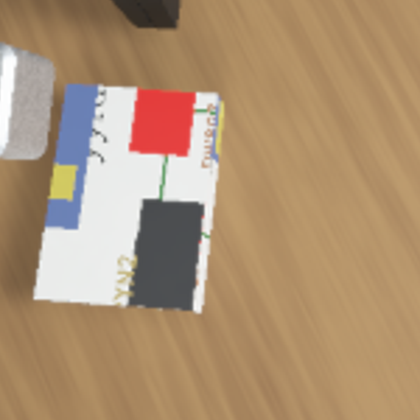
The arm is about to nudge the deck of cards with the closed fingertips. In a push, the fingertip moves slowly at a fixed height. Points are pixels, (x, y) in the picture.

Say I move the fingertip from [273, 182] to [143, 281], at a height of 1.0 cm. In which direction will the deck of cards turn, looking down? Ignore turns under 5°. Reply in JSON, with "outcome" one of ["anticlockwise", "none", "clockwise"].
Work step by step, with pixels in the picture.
In the picture, it goes mostly left.
The center of mass is at [133, 197].
The push's line passes below the center of mass.
Pushing left, below the center of mass, turns it clockwise.
Answer: {"outcome": "clockwise"}
